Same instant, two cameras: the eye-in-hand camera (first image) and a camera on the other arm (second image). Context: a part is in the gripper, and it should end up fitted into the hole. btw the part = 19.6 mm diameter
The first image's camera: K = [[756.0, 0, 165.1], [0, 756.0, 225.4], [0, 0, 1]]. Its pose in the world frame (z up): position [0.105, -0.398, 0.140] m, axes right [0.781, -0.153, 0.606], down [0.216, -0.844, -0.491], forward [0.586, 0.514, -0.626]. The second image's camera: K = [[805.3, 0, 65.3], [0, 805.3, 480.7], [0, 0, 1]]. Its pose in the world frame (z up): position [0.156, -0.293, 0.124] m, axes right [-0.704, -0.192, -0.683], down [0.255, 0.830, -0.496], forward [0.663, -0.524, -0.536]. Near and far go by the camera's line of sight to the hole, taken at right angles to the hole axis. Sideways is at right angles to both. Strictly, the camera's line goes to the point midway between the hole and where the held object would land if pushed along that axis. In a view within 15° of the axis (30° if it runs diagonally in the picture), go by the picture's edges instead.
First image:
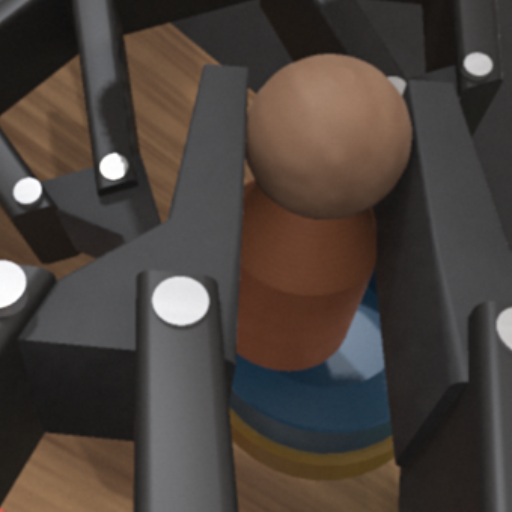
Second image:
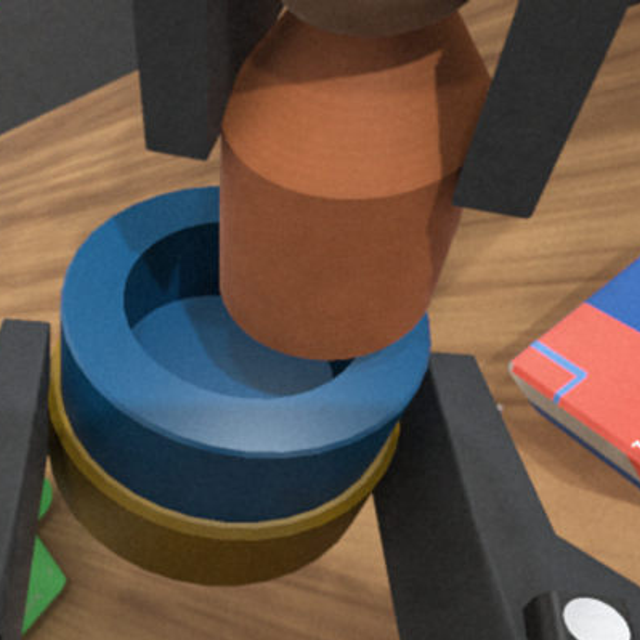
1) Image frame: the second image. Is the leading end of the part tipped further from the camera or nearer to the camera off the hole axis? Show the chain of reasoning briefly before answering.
If it were straight, the part would be seen about 49° from end-on
It's seen about 41° from end-on
Its back end leans 49 - 41 = 8° nearer to the camera, so its leading end points further from the camera
Answer: Further
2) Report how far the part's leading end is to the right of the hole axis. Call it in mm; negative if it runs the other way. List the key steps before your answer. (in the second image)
Leading end at (323, 279), hole at (244, 303)
Gap along the axis ≈ 3.9 mm
Pushed straight in, it lands at (312, 308)
Its miss has a component of 66.7 px to the right
Scale that way ≈ 10.19 px/mm
Offset = 66.7 / 10.19 = 6.5 mm
Answer: 6.5
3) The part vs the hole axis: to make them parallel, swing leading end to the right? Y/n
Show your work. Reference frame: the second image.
Leading end at (323, 279)
20 mm back along its center line: (355, 96)
If it were straight, that would be at (398, 79)
The difference has a component of 36.9 px to the left
At about 13.84 px/mm, that's 36.9 / 13.84 = 2.7 mm
Its back end leans asin(2.7 / 20) = 8° that way, so its leading end points to the right
Answer: No
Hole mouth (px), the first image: (323, 308)
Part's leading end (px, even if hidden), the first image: (280, 310)
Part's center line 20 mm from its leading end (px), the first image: (302, 225)
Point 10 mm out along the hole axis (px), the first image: (328, 278)
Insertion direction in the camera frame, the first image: [0.12, 0.50, 0.86]
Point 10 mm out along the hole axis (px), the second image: (266, 222)
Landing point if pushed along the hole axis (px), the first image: (280, 321)
